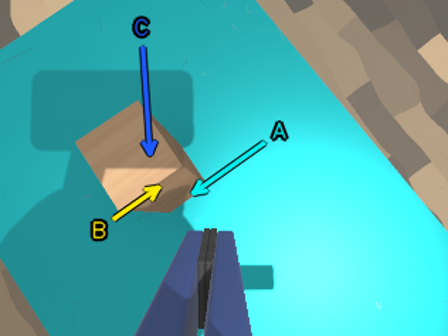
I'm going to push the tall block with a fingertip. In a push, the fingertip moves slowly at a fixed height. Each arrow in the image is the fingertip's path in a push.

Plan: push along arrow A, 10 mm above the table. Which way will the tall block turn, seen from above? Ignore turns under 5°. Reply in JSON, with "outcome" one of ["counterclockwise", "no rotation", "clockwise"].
{"outcome": "clockwise"}
